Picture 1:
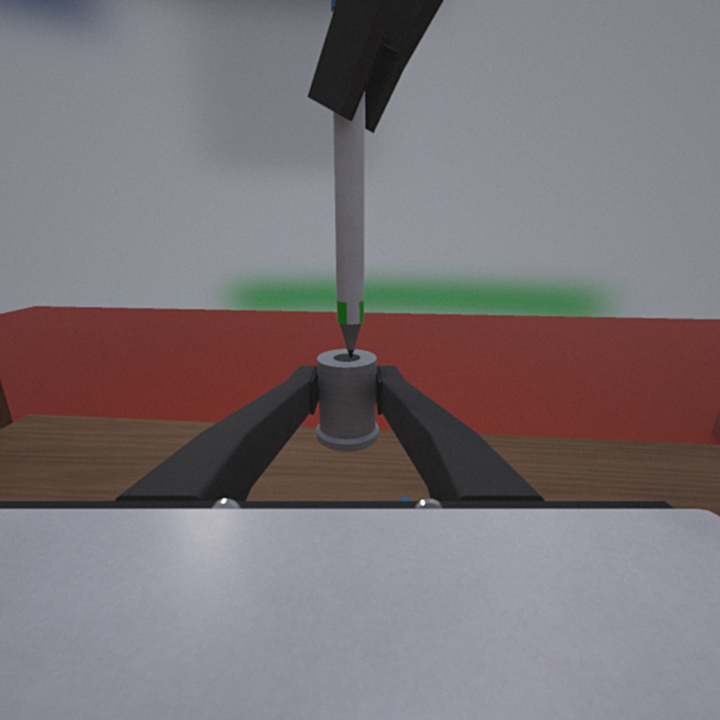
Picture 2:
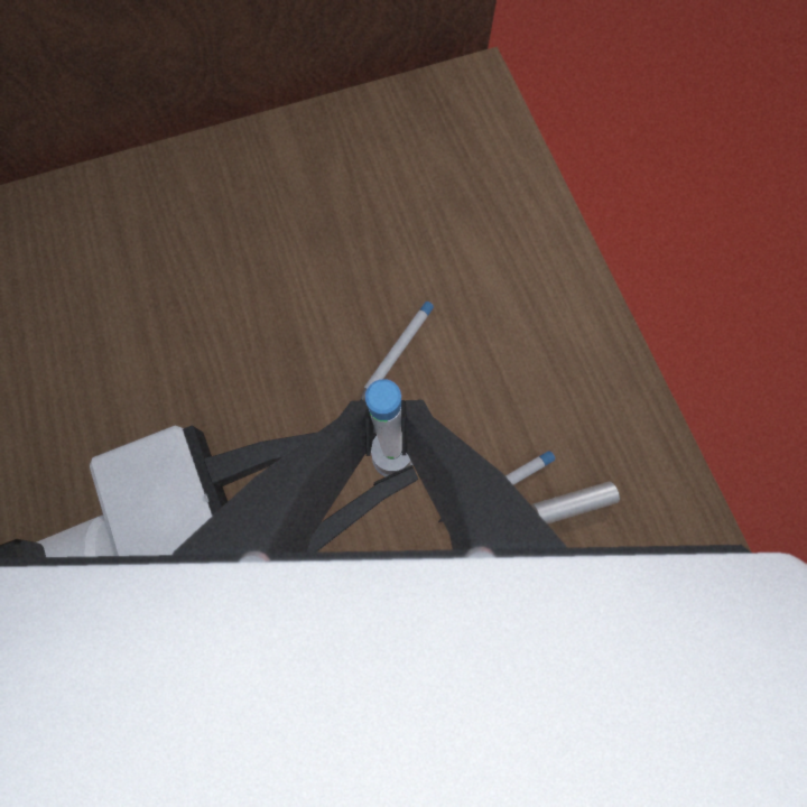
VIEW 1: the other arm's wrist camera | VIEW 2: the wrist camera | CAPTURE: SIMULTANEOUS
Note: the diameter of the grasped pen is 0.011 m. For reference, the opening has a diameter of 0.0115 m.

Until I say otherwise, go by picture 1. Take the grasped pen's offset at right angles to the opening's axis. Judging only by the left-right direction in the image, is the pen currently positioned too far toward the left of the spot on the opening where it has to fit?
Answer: No
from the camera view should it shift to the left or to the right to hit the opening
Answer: to the left
